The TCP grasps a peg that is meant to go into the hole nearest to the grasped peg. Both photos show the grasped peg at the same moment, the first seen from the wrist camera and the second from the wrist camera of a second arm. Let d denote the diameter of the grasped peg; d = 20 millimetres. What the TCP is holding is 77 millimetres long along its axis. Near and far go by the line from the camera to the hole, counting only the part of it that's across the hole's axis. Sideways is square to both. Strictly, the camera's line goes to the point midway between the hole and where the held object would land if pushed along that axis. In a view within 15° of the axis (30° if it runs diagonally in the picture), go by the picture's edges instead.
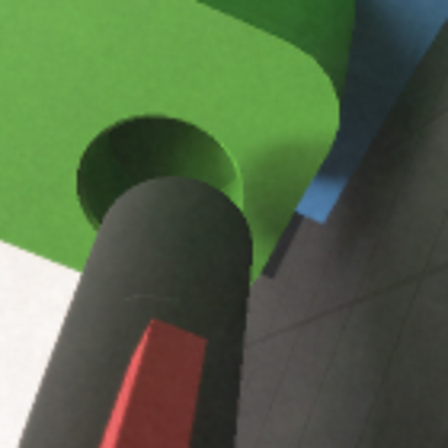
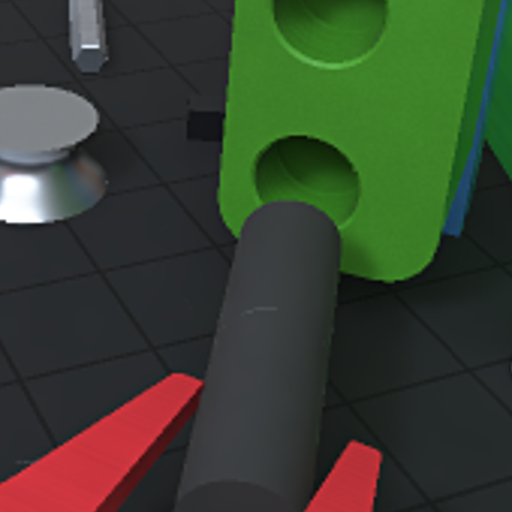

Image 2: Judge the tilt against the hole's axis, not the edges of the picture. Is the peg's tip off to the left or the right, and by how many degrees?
The left, 9.5°
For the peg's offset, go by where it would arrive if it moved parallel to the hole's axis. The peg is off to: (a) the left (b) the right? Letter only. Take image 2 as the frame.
b
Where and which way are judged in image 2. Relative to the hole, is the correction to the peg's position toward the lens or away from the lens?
Toward the lens
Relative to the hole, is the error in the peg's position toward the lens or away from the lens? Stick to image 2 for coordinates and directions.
Away from the lens
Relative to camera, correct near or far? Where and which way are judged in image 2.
Near
